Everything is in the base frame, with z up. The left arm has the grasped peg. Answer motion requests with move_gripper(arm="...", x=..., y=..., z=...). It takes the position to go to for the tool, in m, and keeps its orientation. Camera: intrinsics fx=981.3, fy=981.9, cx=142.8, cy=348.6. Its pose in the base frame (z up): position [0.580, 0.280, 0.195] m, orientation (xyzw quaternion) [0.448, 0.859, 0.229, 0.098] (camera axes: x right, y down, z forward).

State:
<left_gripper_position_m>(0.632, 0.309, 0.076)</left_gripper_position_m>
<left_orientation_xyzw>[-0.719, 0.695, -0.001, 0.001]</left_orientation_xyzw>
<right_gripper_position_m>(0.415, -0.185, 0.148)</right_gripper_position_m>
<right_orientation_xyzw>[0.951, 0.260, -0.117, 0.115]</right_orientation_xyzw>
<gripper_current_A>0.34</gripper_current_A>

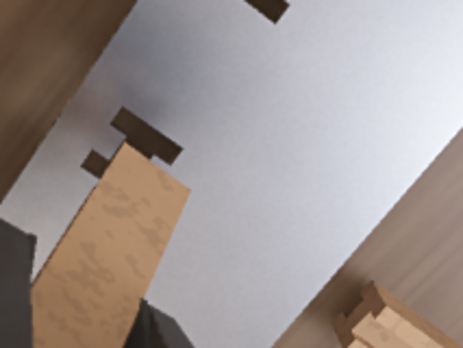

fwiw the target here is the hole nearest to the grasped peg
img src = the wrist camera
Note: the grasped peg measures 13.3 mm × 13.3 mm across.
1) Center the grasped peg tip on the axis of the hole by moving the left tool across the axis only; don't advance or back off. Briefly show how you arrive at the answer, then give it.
Now at (0.632, 0.309, 0.076)
Move by (0.000, -0.001, 0.000)
x: 0.632 + 0.000 = 0.632
y: 0.309 - 0.001 = 0.308
z: 0.076 + 0.000 = 0.076
Answer: move_gripper(arm="left", x=0.632, y=0.308, z=0.076)
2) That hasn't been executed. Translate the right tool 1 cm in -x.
move_gripper(arm="right", x=0.405, y=-0.185, z=0.148)
